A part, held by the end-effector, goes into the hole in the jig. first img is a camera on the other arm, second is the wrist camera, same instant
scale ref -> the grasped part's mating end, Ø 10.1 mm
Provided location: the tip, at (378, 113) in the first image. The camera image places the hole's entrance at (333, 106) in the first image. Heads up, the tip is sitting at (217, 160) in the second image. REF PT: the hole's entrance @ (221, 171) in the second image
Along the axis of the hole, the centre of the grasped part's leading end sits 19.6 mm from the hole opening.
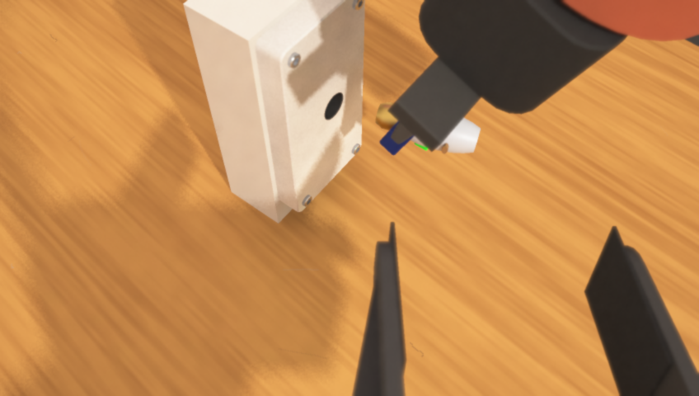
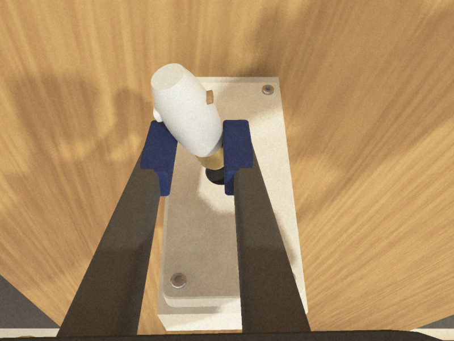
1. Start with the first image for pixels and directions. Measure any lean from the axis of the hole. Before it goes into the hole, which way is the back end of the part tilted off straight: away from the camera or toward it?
The back end is tilted 13° away from the camera.
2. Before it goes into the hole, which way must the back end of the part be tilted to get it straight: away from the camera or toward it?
The back end must be tilted 13° toward the camera.
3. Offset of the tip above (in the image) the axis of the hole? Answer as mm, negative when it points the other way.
6.0
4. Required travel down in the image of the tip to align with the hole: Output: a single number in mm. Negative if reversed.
6.0
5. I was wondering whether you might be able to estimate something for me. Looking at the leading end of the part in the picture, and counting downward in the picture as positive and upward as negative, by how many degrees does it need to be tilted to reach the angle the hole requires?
-14°
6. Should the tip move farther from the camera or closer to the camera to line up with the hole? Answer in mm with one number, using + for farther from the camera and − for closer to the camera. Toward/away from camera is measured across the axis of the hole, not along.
5.7
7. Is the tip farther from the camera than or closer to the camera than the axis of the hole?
Closer
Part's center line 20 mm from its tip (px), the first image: (430, 127)
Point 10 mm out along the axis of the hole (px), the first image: (354, 118)
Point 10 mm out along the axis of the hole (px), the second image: (221, 156)
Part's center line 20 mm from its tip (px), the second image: (193, 120)
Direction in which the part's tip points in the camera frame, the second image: [0.31, 0.54, 0.78]
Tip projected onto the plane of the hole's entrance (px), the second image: (217, 190)
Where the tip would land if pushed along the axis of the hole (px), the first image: (336, 89)
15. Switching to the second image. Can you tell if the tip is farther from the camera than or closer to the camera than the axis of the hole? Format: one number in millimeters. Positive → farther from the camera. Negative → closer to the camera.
-8.1
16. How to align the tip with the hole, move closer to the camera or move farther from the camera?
Farther
